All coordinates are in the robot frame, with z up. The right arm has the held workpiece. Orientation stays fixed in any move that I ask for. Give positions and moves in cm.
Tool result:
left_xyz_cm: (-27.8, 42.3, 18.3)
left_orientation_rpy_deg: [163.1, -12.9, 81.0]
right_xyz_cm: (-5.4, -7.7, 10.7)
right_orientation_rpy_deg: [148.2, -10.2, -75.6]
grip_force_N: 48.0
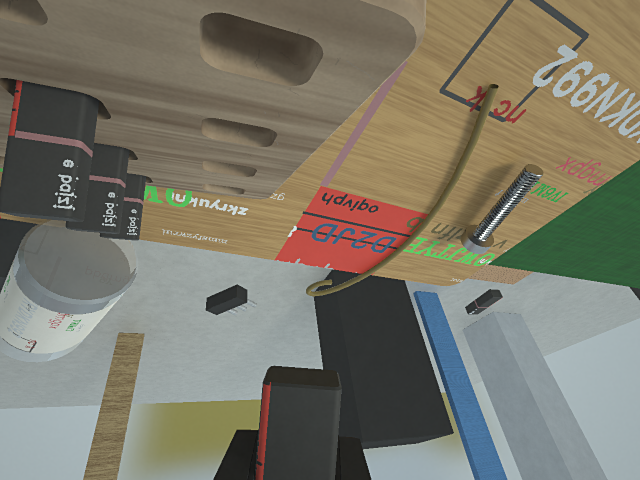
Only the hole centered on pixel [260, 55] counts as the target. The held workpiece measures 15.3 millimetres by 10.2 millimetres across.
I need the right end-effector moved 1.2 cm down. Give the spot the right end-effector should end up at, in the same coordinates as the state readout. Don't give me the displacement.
(-5.4, -7.7, 9.5)
